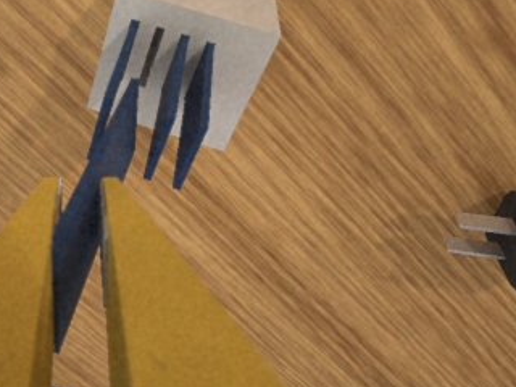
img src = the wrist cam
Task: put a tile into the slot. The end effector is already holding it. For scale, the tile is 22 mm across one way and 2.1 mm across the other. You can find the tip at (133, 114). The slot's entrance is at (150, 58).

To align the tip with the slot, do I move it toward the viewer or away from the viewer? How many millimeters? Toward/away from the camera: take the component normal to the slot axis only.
4 mm toward

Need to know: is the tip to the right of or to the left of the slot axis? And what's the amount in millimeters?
0 mm

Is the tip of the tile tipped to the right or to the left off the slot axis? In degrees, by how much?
4° right

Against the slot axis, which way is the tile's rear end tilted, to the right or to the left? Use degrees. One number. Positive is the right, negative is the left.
-4

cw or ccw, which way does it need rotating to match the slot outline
cw

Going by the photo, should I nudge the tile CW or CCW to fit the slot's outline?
Nudge it 14° CW.

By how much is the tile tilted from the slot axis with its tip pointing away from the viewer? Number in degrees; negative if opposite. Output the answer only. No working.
9

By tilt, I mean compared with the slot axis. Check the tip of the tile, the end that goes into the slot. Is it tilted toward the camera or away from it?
Away from it
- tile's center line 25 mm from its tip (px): (112, 163)
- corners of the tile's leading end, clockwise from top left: (131, 77), (139, 78), (135, 149), (128, 148)
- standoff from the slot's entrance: 25 mm
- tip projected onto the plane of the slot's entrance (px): (146, 67)
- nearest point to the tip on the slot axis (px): (137, 104)
